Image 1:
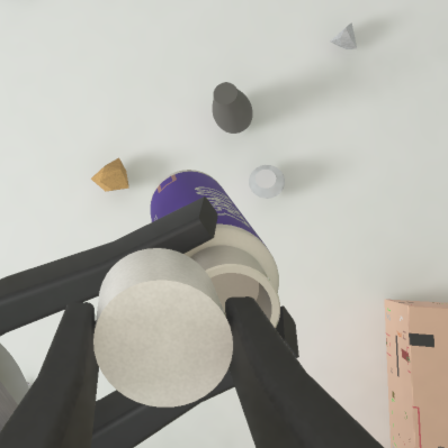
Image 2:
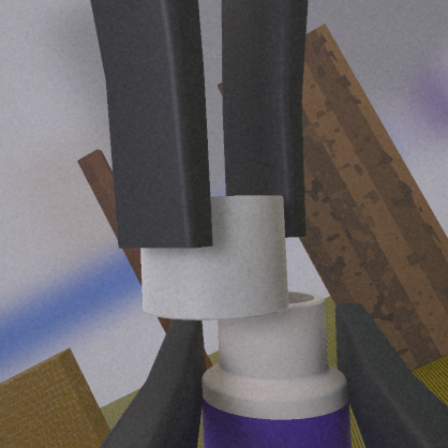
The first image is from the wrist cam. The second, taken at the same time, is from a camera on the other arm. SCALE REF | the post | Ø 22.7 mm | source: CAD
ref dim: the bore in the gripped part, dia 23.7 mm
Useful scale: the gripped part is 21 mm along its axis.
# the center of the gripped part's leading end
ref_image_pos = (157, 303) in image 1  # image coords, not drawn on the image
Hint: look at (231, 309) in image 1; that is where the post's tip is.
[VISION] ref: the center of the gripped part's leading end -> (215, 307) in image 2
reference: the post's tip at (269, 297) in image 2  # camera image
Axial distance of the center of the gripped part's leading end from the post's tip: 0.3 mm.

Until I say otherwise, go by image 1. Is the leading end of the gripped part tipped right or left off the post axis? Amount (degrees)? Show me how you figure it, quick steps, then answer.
Leading end at (157, 303)
20 mm back along its center line: (162, 343)
If it were straight, that would be at (162, 344)
The difference has a component of 0.3 px right
At about 4.92 px/mm, that's 0.3 / 4.92 = 0.1 mm
Its rear end leans asin(0.1 / 20) = 0° that way
So: 0 degrees
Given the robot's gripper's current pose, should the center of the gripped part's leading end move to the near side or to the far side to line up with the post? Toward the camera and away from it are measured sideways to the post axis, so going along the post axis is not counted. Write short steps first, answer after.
Image 1: leading end at (157, 303), post at (231, 309)
Image 2: leading end at (215, 307), post at (269, 297)
Let g be the gap along the axis, d the offset away from image 1's camera, and s the offset to the right in image 1
s ≈ -16.3 mm
In image 1 it looks -6.8 mm out along the axis: 0.44 g + 0.89 d + 0.12 s = -6.8
In image 2 it looks -1.7 mm out along the axis: 0.99 g - 0.05 d + 0.14 s = -1.7
Solving: g = 0.3 mm, d = -5.6 mm
So: Far side
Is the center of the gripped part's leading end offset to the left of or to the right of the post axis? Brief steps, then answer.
Leading end at (157, 303), post at (231, 309)
Gap along the axis ≈ 0.3 mm
Pushed straight on, it lands at (157, 303)
Its miss has a component of 69.7 px left
Scale that way ≈ 4.28 px/mm
Offset = 69.7 / 4.28 = 16.3 mm
So: Left
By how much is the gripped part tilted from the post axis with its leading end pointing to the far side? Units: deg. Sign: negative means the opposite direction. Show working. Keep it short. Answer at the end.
If it were straight, the gripped part would be seen about 24° from end-on
It's seen about 24° from end-on
Its rear end leans 24 - 24 = 0°
So: 0
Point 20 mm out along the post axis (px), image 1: (248, 352)
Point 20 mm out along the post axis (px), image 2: (266, 204)
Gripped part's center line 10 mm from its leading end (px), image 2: (212, 254)
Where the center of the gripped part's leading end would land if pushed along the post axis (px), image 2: (215, 308)
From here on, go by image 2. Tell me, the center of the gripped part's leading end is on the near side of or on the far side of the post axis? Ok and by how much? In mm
13.2 mm to the near side
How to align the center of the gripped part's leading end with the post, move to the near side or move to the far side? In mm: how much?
13.2 mm to the far side
